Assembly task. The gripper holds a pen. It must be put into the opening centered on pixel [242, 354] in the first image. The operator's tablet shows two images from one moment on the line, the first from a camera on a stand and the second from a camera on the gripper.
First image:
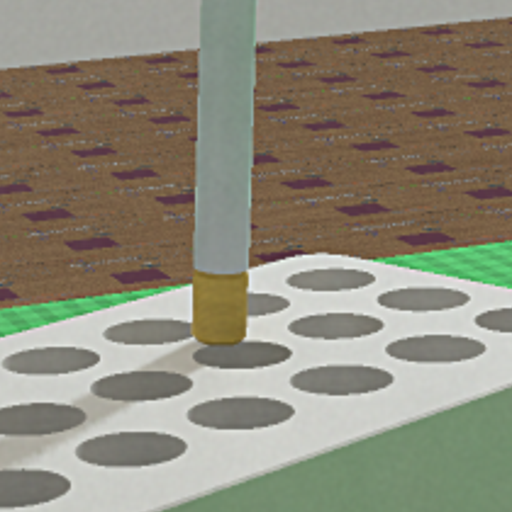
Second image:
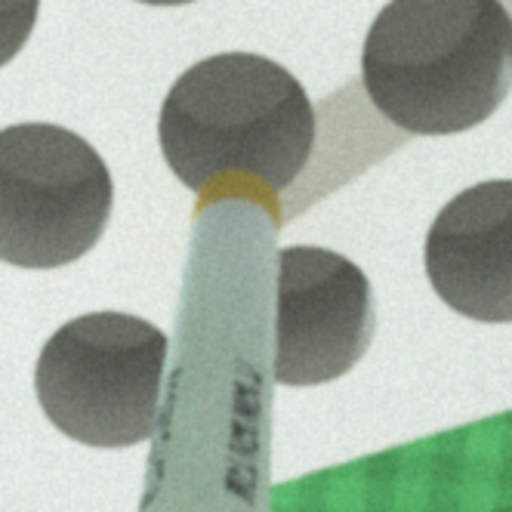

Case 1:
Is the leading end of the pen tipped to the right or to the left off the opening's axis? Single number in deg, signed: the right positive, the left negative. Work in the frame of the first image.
-4

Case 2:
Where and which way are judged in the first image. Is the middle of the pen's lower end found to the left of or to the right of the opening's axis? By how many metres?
left, 0.0037 m

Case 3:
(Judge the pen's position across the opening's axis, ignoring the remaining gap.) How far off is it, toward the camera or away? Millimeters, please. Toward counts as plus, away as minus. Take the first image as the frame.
-7.9 mm

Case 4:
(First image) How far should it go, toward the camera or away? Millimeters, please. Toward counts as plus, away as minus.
+7.9 mm
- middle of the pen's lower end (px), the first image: (219, 340)
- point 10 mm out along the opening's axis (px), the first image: (239, 295)
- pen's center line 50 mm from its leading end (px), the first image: (227, 47)
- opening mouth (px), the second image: (236, 128)
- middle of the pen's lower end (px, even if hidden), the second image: (237, 209)
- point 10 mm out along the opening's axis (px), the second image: (239, 155)
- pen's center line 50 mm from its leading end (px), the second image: (219, 367)
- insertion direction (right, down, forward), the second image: [-0.01, -0.38, 0.92]
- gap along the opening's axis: 0.0004 m
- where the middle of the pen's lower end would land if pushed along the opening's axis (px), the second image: (237, 208)
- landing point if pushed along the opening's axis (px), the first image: (219, 342)

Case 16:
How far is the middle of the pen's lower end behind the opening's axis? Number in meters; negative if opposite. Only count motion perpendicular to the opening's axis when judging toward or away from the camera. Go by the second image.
0.0086

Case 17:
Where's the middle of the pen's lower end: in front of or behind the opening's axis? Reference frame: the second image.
behind
